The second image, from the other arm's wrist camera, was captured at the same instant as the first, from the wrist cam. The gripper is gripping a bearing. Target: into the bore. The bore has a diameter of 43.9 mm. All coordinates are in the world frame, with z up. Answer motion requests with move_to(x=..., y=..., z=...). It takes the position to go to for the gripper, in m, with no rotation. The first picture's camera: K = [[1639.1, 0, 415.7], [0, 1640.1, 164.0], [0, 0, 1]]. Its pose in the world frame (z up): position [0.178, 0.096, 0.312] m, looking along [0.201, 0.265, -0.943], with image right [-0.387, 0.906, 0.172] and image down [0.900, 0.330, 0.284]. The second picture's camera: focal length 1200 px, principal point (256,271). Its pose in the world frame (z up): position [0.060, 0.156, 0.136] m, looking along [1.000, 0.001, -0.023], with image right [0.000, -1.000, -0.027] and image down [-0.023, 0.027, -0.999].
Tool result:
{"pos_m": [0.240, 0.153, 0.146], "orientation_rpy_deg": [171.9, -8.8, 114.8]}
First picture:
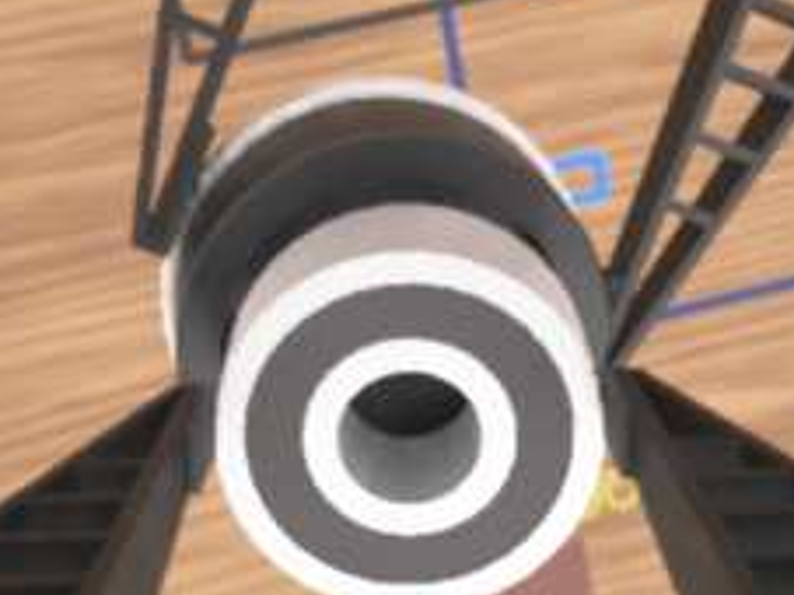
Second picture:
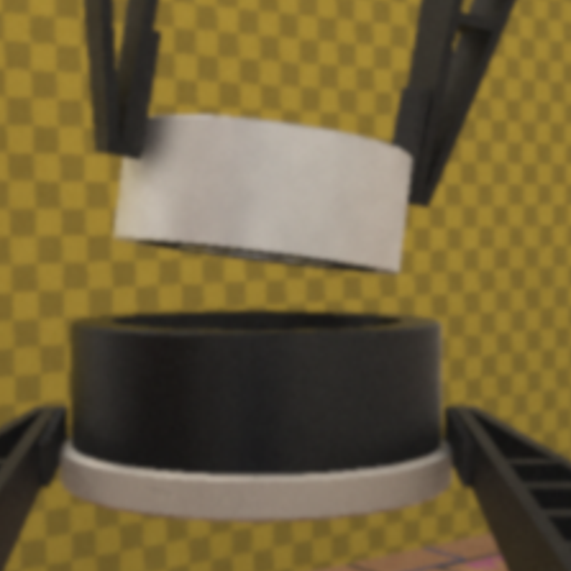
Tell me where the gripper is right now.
[0.240, 0.153, 0.146]
